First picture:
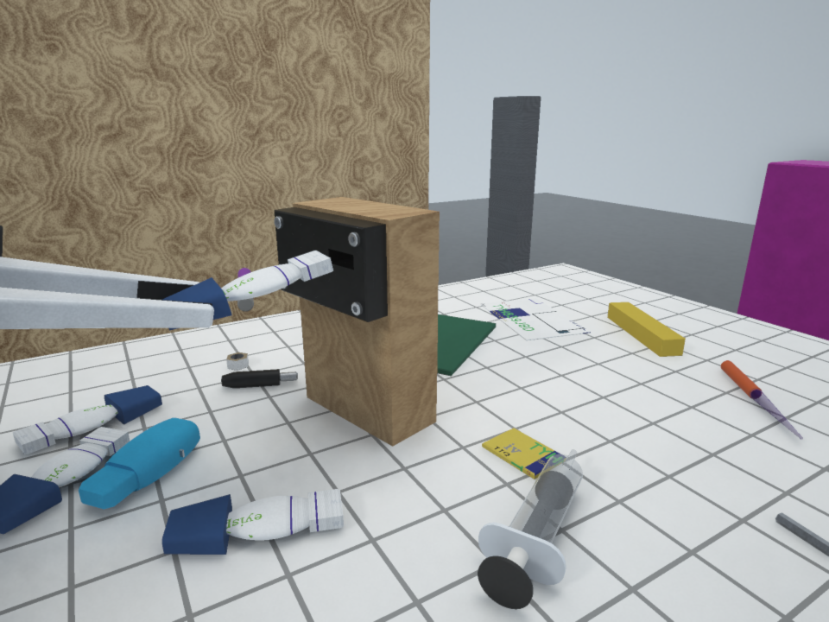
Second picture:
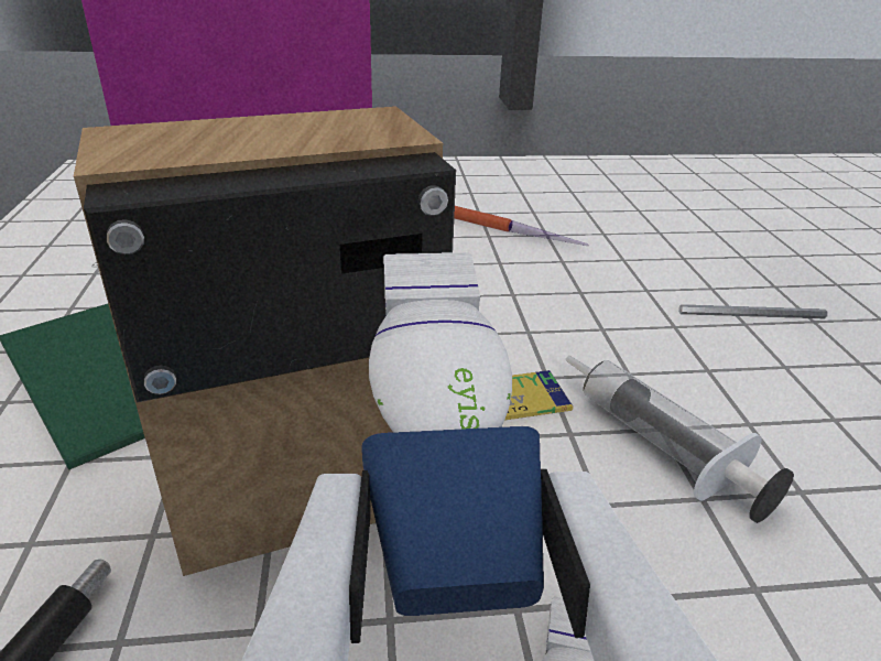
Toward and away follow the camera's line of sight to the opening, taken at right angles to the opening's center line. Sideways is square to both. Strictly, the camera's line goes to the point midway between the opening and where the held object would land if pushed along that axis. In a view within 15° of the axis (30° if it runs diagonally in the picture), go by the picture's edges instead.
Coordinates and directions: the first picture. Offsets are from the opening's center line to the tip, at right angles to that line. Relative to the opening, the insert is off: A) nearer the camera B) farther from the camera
A
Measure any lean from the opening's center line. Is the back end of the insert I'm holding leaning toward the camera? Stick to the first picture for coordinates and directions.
No.
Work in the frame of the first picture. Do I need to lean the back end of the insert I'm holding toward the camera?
Yes.
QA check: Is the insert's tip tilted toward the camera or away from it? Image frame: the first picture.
The tip is tilted 18.2° toward the camera.
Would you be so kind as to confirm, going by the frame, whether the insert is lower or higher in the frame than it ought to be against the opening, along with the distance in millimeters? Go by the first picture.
Higher, 1.0 mm
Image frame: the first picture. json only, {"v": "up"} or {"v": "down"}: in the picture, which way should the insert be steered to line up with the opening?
{"v": "down"}
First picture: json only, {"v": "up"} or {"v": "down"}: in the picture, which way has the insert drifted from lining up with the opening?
{"v": "up"}
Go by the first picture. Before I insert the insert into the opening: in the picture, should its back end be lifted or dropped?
Lifted
